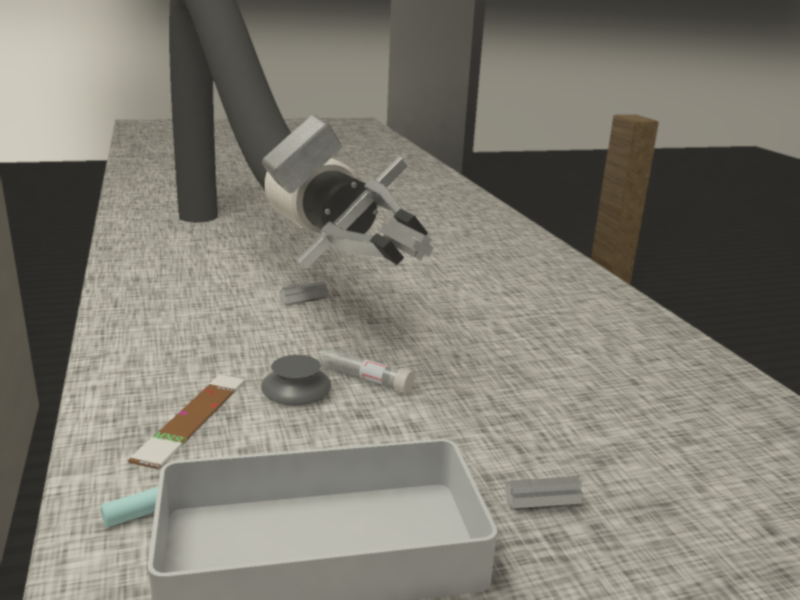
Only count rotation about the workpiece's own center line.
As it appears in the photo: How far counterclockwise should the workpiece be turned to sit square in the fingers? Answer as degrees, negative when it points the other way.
-21.9
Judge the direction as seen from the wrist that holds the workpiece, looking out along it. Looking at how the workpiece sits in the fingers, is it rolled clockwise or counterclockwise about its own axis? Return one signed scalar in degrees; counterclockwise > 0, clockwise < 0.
-21.9
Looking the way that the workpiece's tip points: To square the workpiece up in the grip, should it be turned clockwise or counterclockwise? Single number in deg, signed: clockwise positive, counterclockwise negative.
-21.9
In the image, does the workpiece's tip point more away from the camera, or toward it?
Toward
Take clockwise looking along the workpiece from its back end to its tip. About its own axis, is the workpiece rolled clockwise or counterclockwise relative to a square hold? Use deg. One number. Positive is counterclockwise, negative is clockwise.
-21.9
